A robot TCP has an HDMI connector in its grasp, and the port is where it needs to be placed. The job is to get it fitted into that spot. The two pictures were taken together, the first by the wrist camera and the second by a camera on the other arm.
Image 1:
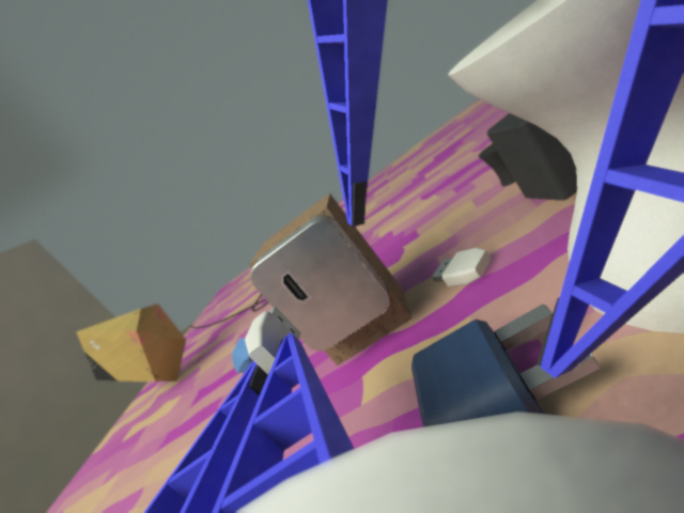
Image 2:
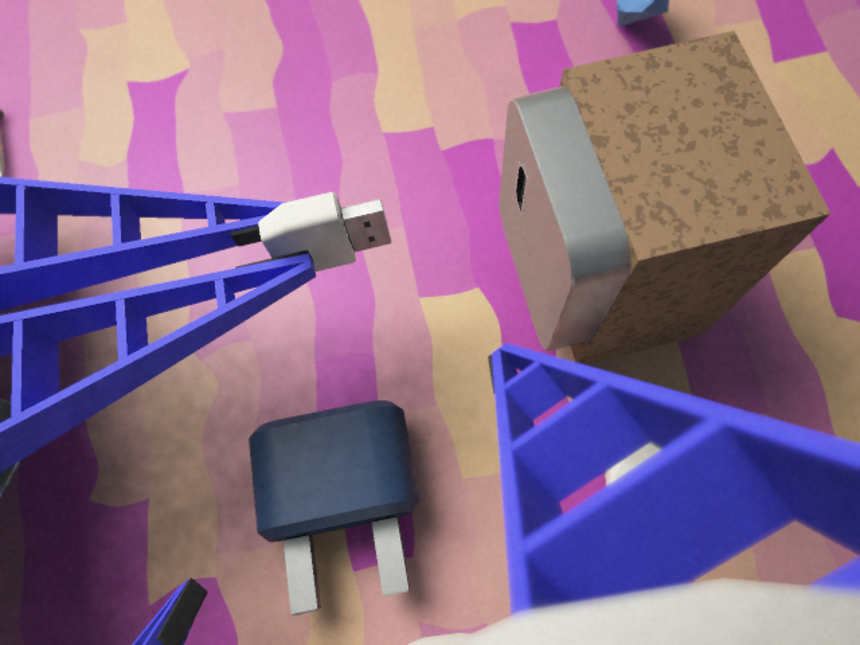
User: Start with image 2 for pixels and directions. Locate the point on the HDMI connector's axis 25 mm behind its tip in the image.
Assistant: (276, 245)
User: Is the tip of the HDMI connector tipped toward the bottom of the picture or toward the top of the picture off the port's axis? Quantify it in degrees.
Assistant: 0°
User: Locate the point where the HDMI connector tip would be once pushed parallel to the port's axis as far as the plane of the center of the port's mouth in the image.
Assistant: (520, 187)
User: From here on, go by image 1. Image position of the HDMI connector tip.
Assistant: (283, 322)
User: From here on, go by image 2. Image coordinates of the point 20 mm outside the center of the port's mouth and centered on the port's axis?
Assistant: (434, 207)
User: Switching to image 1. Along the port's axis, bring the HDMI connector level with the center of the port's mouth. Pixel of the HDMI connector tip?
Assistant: (294, 288)
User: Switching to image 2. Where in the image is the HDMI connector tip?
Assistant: (386, 219)
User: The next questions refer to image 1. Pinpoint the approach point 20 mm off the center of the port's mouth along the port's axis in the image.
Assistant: (287, 308)
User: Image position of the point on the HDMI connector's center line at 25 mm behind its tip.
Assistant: (271, 362)
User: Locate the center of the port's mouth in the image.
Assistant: (294, 288)
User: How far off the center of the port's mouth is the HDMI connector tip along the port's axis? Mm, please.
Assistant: 31.2 mm
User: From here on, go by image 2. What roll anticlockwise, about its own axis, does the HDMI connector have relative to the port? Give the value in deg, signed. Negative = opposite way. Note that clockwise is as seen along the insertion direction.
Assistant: 3
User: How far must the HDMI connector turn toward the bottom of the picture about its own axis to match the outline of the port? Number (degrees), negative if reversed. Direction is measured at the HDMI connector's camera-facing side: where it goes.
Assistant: 3
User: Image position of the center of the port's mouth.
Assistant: (520, 187)
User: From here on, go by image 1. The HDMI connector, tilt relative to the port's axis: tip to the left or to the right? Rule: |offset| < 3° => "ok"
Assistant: ok
